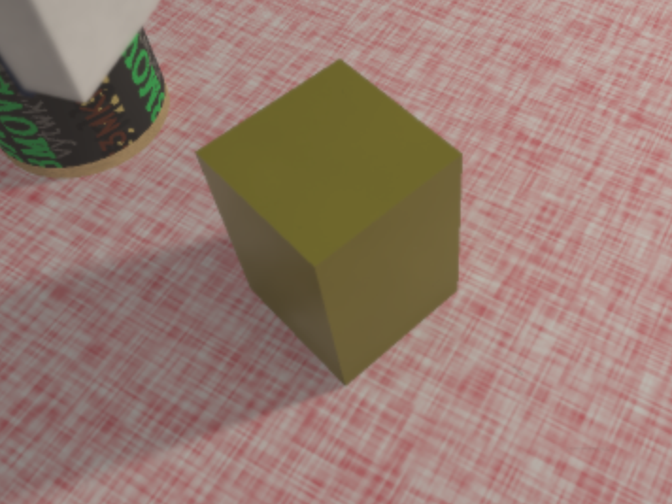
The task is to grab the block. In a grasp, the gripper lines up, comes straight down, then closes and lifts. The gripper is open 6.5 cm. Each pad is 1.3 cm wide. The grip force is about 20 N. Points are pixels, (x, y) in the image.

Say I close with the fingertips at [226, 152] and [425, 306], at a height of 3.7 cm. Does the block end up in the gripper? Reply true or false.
true
